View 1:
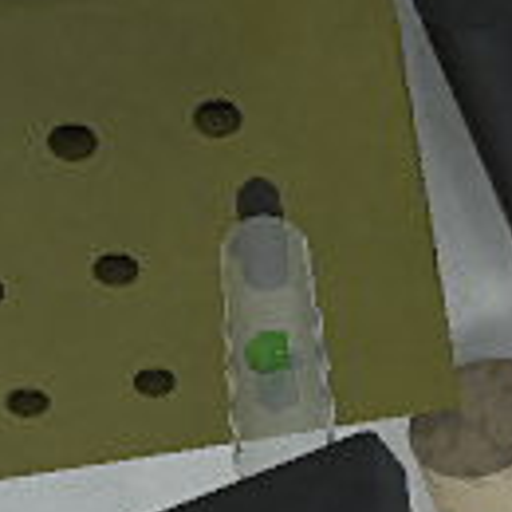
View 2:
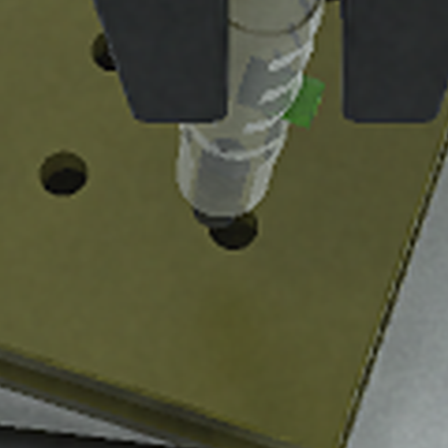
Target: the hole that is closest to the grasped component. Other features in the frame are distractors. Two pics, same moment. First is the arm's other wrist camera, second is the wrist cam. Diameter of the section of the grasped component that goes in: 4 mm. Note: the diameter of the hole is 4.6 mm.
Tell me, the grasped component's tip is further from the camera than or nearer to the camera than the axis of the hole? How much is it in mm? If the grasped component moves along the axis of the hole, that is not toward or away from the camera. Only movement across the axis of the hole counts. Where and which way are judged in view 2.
Nearer, 2.9 mm
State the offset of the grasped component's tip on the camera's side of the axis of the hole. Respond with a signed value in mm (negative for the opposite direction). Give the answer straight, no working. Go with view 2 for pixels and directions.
2.9
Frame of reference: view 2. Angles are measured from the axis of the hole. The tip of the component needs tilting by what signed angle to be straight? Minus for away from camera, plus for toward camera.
+5°
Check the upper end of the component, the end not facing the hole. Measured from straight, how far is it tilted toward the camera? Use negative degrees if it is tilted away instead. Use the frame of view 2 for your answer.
5°
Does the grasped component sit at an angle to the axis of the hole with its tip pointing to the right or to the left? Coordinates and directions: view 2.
Left
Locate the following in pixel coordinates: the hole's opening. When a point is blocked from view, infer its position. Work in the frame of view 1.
[217, 118]
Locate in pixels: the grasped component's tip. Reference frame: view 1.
[257, 188]
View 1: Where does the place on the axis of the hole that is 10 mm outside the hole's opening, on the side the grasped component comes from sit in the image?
[220, 190]
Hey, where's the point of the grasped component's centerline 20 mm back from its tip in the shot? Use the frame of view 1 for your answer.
[272, 323]
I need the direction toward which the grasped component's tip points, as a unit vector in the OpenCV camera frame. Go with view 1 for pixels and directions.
[-0.13, -0.65, 0.75]
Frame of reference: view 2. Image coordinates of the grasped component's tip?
[214, 212]
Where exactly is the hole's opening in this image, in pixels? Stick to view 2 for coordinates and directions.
[233, 227]
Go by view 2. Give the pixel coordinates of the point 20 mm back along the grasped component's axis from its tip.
[232, 127]
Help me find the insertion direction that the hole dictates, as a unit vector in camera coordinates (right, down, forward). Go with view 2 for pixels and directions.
[0.01, 0.33, 0.95]
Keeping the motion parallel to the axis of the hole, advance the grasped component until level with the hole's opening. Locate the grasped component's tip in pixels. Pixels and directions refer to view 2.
[217, 257]
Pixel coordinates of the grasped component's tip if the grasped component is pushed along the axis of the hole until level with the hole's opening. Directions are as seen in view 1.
[252, 116]
